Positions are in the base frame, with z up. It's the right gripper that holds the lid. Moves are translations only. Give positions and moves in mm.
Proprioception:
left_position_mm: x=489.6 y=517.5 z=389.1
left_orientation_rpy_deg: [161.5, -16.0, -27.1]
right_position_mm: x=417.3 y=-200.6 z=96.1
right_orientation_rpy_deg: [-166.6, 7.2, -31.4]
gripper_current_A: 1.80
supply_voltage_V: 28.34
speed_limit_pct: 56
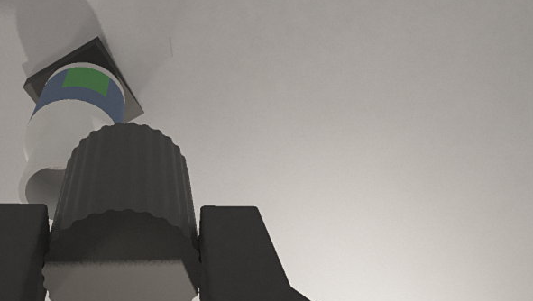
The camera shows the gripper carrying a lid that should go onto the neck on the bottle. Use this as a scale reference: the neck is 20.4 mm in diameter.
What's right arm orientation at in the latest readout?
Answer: [-166.6, 7.2, -31.4]

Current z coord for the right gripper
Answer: 96.1 mm
